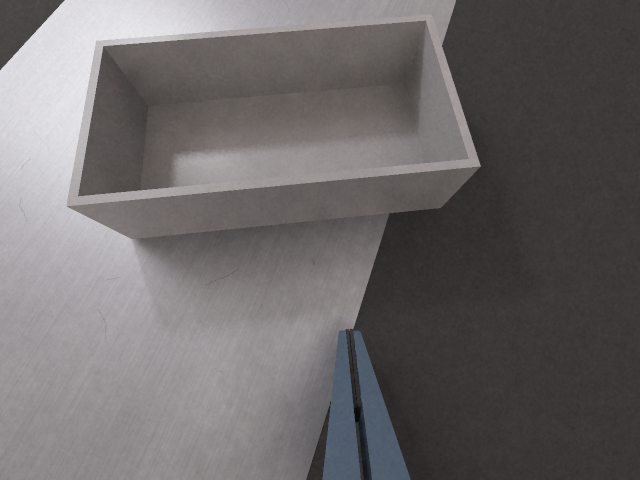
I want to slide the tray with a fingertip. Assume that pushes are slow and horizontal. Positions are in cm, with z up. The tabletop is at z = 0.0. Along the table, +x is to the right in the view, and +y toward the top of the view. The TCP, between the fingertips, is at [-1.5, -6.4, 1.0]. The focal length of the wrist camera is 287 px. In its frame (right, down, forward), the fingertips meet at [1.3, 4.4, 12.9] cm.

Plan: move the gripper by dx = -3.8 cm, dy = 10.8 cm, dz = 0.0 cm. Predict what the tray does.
It slides along with almost no turn.

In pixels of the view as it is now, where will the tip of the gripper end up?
[276, 136]

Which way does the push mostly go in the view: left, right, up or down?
up

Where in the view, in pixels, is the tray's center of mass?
[280, 136]
